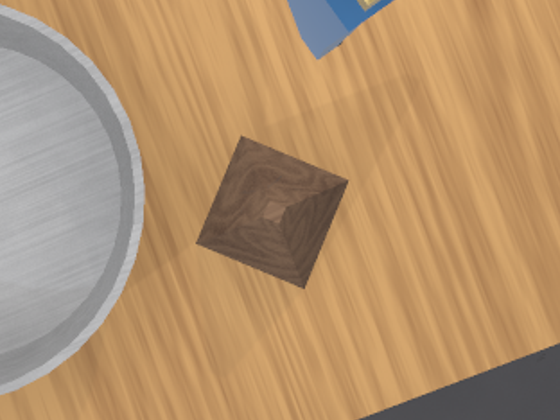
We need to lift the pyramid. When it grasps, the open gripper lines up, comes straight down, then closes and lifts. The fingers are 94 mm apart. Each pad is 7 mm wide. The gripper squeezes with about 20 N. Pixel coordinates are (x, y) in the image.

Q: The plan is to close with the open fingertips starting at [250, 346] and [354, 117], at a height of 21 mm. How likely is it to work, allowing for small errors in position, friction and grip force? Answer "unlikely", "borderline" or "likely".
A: borderline
